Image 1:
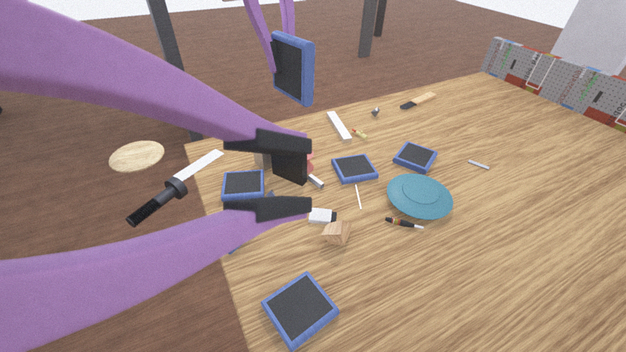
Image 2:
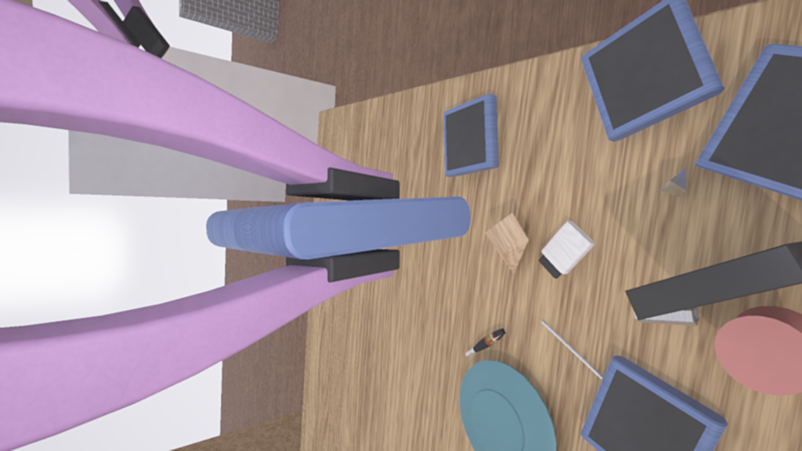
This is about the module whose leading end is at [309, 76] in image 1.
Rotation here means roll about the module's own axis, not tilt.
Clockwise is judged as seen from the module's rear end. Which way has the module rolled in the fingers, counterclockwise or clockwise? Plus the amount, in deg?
Counterclockwise, 4.4 degrees

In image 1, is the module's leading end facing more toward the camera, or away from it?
Toward
